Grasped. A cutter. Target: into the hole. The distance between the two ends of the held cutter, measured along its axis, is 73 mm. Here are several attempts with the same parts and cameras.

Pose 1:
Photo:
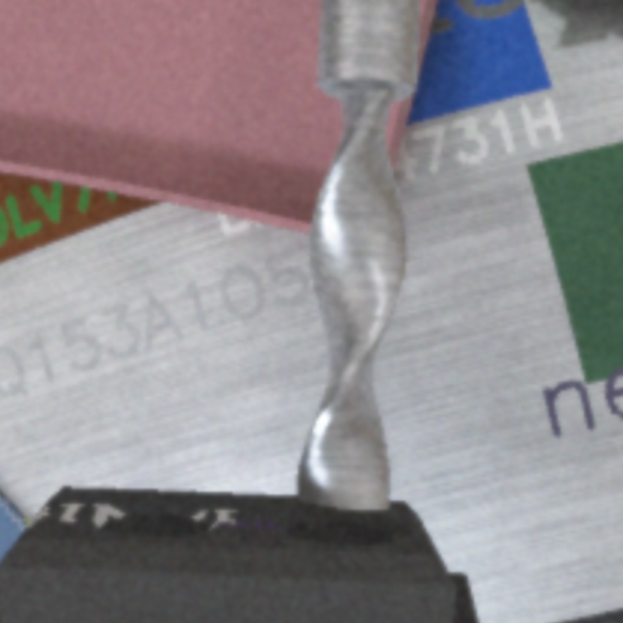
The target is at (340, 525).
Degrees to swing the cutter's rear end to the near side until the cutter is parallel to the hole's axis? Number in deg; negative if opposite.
0
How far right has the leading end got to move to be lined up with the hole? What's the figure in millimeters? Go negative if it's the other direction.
0.0
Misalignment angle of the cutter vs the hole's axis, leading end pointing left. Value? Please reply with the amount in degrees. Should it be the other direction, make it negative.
0
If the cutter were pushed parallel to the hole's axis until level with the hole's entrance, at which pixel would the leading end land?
(340, 525)

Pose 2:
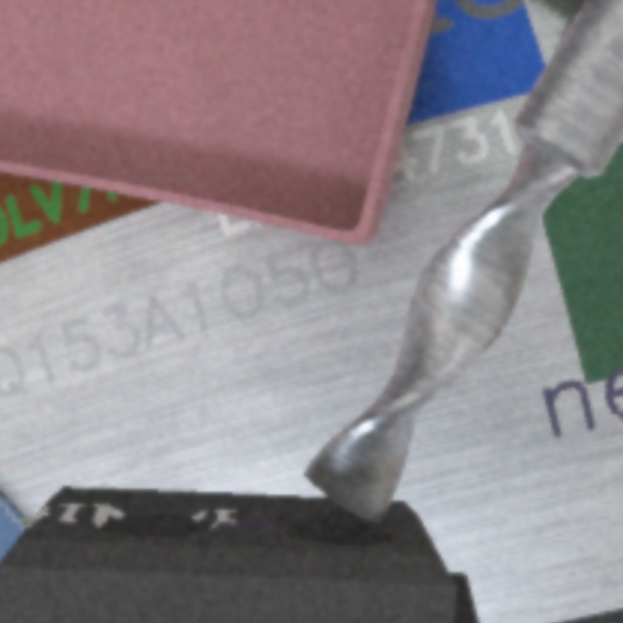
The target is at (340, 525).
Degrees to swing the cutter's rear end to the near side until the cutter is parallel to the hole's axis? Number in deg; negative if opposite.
-10
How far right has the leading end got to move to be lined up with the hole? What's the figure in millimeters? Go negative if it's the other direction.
0.1
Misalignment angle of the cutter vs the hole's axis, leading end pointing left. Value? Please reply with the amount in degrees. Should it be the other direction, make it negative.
26
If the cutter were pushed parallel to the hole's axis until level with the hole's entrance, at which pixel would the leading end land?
(340, 518)

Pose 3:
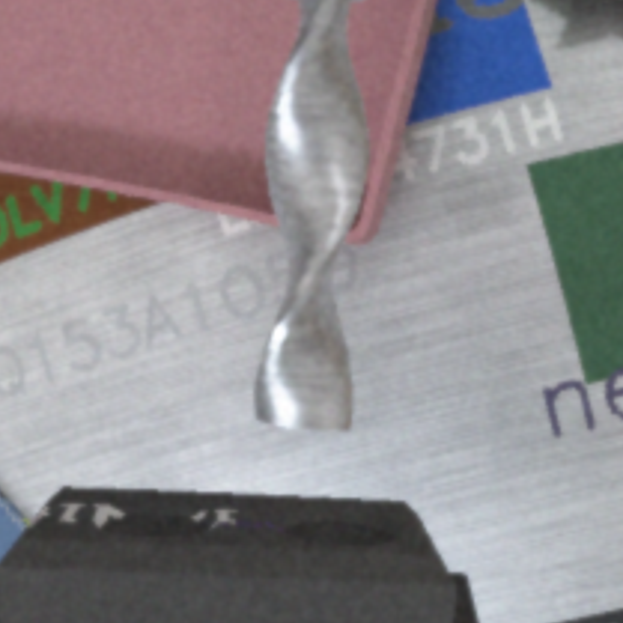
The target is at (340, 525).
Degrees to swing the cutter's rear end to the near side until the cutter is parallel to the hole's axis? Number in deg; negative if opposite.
-3
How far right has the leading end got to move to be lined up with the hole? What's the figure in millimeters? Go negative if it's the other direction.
4.4
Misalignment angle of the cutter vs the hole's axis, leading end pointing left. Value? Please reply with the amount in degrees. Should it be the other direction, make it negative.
0
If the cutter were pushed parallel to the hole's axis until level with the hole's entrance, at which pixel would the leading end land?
(295, 533)

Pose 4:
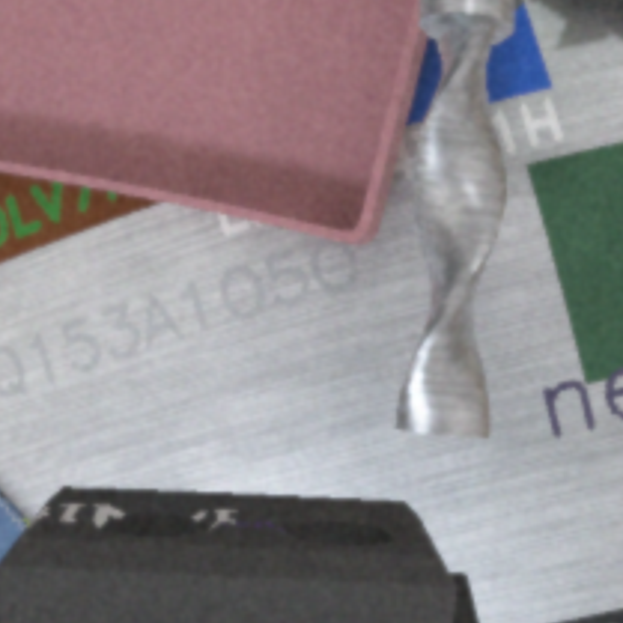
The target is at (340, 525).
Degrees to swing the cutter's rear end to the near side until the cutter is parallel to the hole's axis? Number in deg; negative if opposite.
5
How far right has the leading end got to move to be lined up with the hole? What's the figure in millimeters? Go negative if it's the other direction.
-9.4
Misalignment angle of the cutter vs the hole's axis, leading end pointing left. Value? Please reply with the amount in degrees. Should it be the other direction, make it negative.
0
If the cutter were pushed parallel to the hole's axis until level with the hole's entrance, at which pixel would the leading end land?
(433, 531)
